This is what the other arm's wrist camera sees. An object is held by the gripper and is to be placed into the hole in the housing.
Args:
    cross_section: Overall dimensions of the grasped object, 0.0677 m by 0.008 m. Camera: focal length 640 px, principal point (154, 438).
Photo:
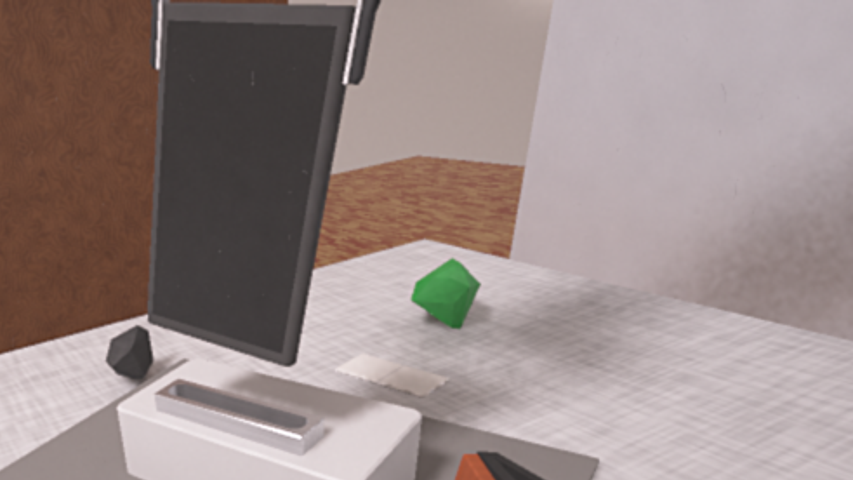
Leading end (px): (217, 341)
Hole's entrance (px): (233, 404)
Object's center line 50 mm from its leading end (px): (231, 212)
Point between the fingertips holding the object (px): (247, 76)
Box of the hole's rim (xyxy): [168, 384, 308, 427]
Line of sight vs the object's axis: 68°
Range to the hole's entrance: 28.3 cm
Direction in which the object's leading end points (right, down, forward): [-0.05, 0.85, 0.52]
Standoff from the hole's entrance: 34.0 mm
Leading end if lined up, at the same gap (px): (229, 332)
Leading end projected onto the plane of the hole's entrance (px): (222, 415)

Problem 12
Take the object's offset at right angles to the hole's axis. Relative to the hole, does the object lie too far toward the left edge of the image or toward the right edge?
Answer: It lies too far toward the left edge.

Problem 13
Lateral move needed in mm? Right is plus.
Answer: 5.0 mm

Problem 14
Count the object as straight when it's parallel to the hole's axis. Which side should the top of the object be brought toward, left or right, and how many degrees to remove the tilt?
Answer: Left, 10°

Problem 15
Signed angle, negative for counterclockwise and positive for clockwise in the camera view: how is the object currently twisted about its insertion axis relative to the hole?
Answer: -5°

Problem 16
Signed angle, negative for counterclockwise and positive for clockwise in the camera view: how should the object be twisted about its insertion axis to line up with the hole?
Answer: 5°

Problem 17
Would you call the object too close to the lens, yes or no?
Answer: Yes

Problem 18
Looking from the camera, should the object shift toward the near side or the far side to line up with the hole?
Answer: Far side
